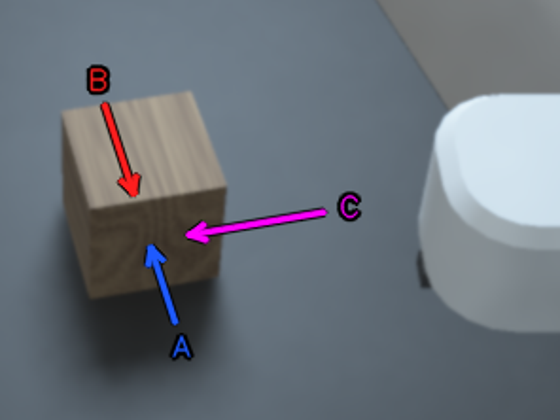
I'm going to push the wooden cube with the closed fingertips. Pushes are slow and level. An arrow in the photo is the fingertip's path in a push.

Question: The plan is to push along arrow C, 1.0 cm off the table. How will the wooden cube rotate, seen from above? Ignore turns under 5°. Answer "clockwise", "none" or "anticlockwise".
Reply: clockwise
